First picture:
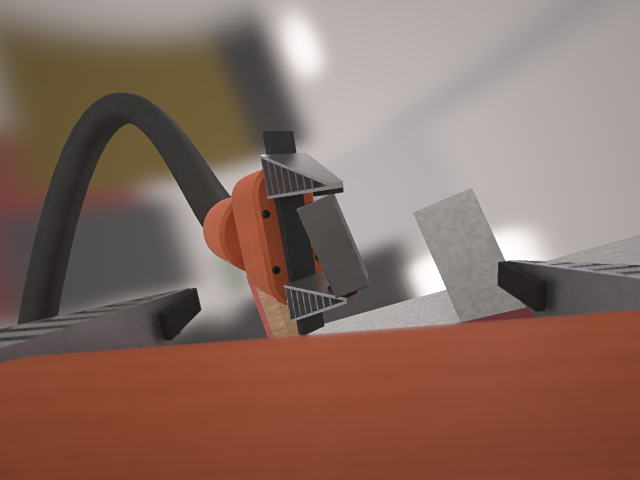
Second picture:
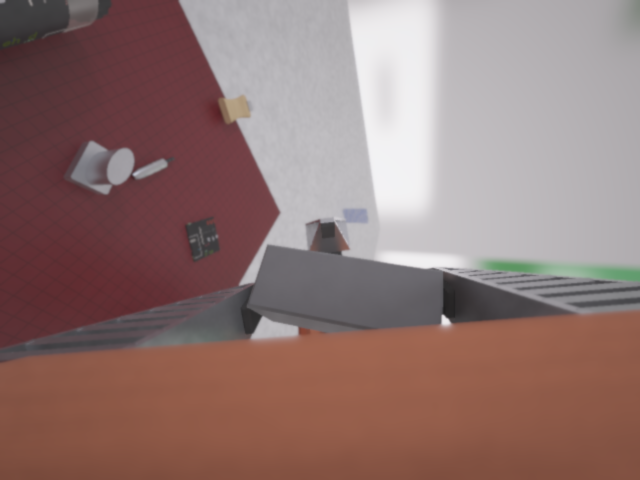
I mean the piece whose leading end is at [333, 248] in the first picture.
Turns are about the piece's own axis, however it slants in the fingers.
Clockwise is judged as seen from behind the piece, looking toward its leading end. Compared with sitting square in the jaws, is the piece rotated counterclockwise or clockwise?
clockwise
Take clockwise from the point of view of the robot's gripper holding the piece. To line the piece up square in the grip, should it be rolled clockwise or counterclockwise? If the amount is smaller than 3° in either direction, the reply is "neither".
counterclockwise
